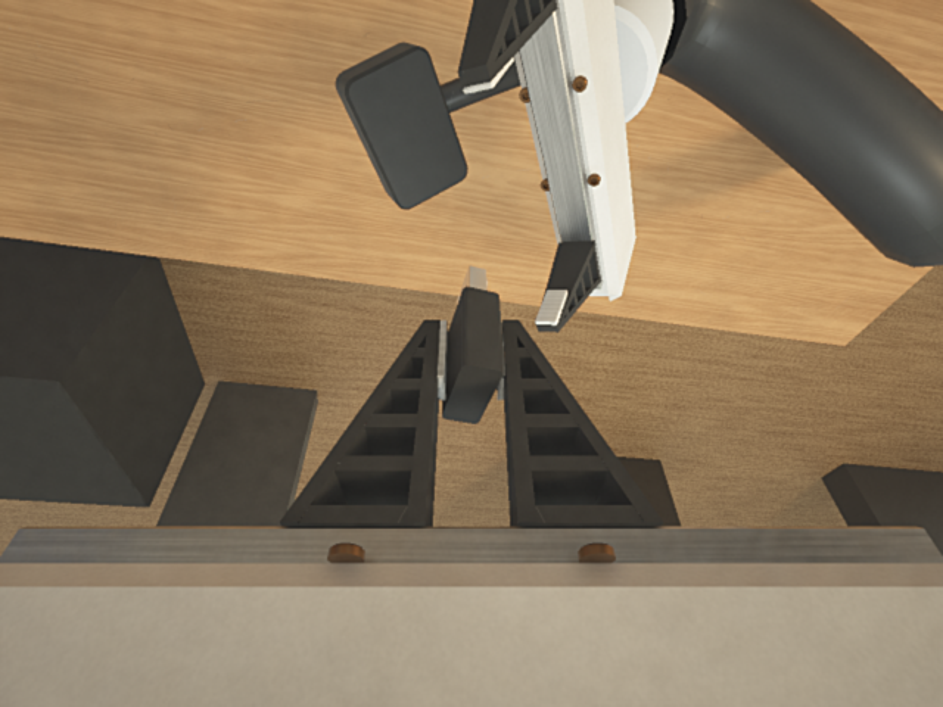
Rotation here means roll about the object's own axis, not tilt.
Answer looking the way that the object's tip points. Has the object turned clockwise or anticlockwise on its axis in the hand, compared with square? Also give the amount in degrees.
16° clockwise
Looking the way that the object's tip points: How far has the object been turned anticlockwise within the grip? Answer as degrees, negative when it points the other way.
-16
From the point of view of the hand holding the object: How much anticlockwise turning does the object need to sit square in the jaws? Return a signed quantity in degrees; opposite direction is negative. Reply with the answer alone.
16
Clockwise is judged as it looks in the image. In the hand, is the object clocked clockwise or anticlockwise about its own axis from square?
clockwise
